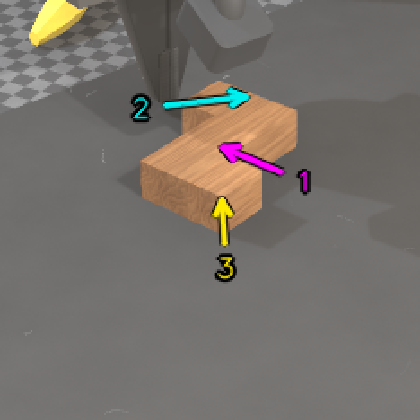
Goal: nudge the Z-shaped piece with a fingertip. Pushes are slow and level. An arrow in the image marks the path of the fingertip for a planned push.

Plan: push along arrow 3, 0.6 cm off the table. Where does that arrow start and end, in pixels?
From [224, 243] to [221, 200]

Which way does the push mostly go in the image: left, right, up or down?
up

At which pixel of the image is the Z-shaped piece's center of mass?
[220, 153]

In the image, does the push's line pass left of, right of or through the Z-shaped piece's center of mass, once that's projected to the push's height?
Through it

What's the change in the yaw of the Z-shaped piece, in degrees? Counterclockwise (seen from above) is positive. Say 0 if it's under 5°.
0
